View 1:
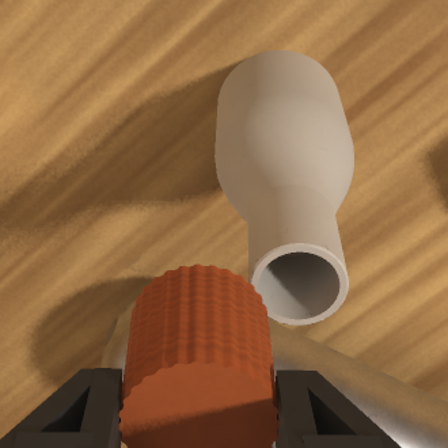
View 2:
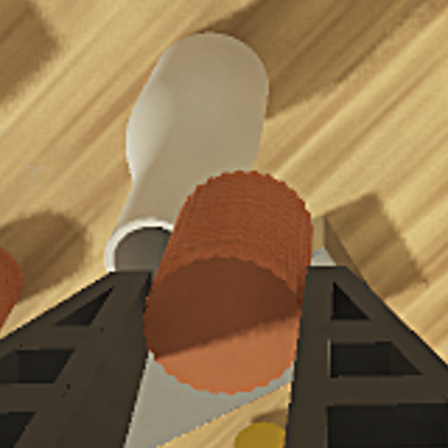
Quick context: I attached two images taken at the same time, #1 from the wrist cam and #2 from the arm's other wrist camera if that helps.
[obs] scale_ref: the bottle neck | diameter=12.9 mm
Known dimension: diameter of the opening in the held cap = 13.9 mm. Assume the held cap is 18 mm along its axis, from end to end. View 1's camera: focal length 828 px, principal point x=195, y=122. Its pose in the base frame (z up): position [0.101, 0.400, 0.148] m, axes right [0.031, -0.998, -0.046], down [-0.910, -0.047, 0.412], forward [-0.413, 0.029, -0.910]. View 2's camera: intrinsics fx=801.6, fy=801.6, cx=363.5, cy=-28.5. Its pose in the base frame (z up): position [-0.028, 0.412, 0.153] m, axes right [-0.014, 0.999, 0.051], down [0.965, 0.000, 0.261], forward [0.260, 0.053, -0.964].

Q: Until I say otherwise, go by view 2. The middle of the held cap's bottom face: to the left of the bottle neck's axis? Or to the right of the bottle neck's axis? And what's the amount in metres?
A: right, 0.0109 m
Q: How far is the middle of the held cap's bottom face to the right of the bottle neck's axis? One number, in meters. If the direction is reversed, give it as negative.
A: 0.0109
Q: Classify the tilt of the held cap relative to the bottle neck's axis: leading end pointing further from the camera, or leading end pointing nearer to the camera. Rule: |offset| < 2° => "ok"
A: ok
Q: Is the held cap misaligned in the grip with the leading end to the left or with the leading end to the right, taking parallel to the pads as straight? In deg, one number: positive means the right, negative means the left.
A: 0
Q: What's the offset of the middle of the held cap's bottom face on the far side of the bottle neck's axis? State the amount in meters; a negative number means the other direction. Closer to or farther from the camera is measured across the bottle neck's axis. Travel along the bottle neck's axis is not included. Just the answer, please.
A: -0.0083
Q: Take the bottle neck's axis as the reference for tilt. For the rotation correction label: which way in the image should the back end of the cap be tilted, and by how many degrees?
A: Right, 2°
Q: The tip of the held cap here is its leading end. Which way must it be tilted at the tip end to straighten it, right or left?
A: left
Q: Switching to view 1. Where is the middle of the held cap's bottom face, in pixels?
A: x=199, y=321
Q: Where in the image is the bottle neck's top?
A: x=298, y=286
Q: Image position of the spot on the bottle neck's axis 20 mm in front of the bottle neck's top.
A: x=311, y=396
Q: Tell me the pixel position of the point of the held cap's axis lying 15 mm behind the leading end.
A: x=199, y=404
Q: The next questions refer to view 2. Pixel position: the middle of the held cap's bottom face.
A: x=245, y=231
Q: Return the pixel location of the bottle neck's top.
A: x=152, y=261
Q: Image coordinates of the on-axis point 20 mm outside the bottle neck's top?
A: x=115, y=371
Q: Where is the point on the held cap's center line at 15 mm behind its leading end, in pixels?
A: x=228, y=307
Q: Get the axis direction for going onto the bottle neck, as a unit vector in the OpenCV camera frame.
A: [-0.05, -0.26, 0.96]
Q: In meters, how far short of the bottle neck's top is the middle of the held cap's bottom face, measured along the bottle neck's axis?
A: 0.0015 m
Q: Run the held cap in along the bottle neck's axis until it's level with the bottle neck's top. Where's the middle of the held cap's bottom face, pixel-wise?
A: x=246, y=224
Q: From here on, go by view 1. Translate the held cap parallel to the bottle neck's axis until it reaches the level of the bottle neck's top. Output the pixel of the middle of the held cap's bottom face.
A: x=200, y=314
